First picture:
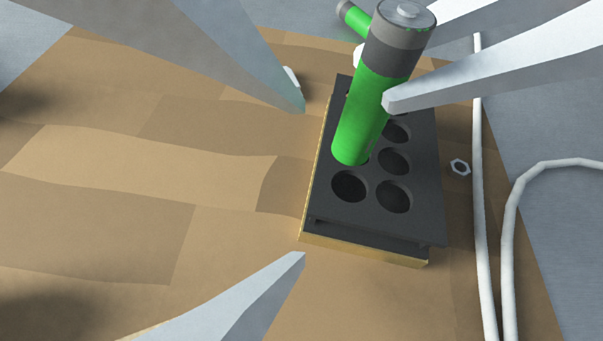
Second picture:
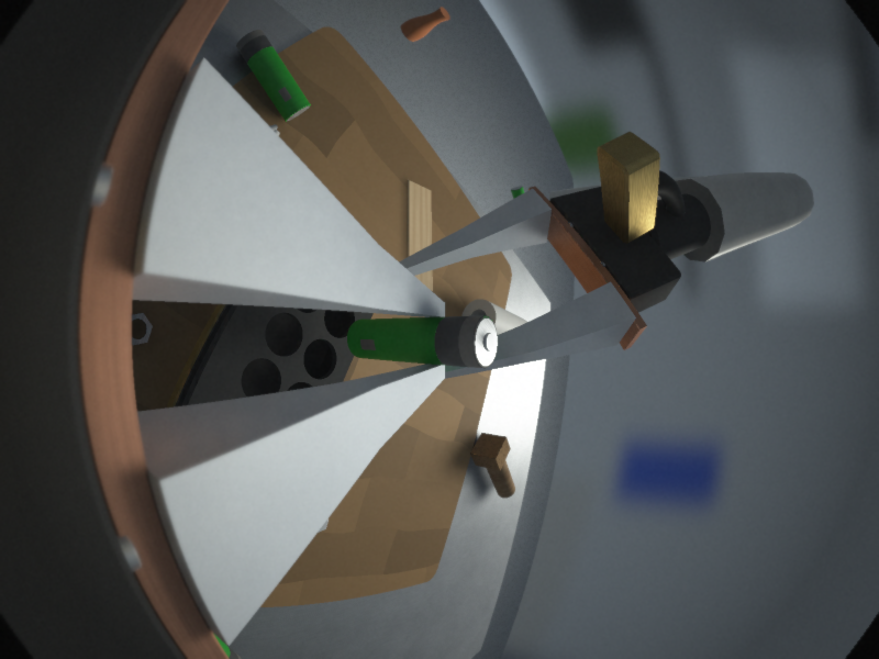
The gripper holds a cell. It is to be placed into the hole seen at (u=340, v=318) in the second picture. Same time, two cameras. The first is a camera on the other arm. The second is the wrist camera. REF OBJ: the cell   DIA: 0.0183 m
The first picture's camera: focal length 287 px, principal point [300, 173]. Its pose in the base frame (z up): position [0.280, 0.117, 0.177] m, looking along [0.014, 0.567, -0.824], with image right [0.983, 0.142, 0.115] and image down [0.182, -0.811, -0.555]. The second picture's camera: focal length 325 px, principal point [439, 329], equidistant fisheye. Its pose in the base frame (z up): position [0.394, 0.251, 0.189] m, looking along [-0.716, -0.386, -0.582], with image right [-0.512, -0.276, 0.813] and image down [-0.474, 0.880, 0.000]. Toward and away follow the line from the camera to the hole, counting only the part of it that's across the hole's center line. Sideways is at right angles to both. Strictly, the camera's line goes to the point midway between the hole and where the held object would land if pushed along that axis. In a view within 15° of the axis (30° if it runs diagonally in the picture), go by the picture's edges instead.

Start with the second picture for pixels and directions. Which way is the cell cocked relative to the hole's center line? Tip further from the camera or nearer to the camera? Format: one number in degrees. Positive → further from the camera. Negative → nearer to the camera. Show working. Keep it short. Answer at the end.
If it were straight, the cell would be seen about 41° from end-on
It's seen about 41° from end-on
Its back end leans 41 - 41 = 0°
Answer: 0

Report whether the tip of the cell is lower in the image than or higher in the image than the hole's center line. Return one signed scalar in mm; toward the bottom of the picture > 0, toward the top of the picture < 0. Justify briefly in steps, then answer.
Tip at [361, 338], hole at [340, 318]
Gap along the axis ≈ 16.8 mm
Pushed straight in, it lands at [340, 338]
Its miss has a component of 19.2 px toward the bottom of the picture
Scale that way ≈ 1.98 px/mm
Offset = 19.2 / 1.98 = 9.7 mm
Answer: 9.7
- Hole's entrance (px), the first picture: [349, 185]
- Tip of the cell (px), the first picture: [350, 150]
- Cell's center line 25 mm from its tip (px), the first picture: [365, 112]
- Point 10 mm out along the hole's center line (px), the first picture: [355, 174]
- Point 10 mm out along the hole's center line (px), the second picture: [352, 318]
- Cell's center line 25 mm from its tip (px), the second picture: [400, 339]
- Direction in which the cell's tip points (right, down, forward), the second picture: [-0.81, 0.00, 0.58]
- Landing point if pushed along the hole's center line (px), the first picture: [341, 170]
